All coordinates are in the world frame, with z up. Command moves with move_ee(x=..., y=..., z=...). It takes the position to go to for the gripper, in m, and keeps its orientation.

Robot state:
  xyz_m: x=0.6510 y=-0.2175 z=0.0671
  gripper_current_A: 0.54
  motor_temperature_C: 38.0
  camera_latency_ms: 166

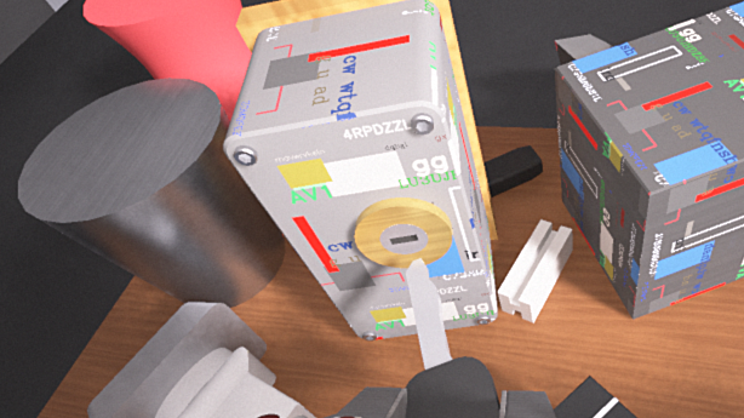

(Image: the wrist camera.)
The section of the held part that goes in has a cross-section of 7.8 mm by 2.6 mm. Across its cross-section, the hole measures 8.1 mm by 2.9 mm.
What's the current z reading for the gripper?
0.0671
